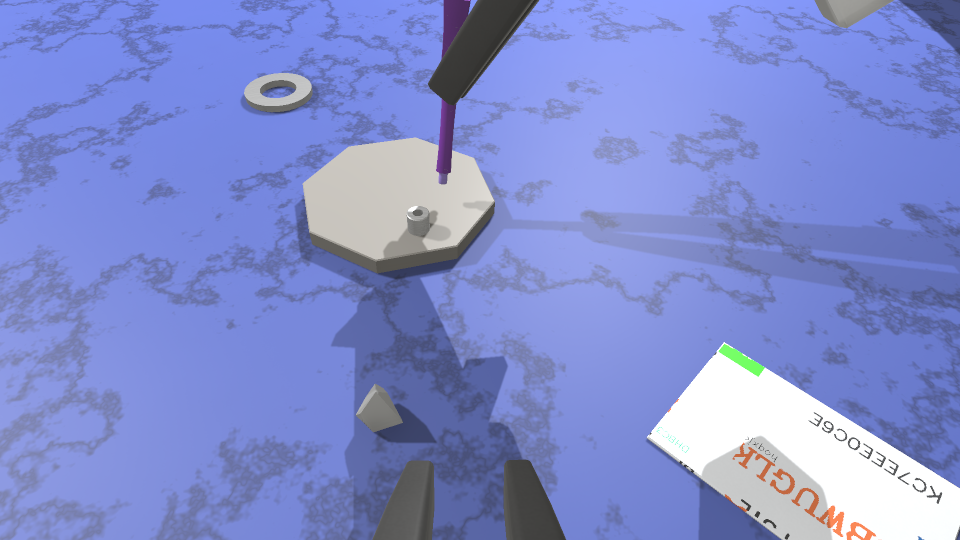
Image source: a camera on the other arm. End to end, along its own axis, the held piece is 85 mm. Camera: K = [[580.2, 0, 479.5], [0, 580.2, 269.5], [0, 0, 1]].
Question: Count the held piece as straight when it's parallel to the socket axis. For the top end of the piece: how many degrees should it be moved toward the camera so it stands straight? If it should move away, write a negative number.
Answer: +15°
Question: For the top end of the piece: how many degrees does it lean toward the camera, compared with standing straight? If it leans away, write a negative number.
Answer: -15°
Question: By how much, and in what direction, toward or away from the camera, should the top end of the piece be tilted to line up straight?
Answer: 15° toward the camera
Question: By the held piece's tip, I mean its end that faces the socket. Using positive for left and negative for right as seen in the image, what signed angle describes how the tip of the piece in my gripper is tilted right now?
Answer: 6°
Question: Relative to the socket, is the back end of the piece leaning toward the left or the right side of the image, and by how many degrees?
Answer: Toward the right side, 6 degrees
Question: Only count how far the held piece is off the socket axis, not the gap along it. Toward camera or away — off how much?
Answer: 21 mm away from the camera.
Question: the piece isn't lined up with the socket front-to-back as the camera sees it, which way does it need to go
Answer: forward, toward the camera
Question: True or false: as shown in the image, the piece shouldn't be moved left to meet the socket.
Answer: False
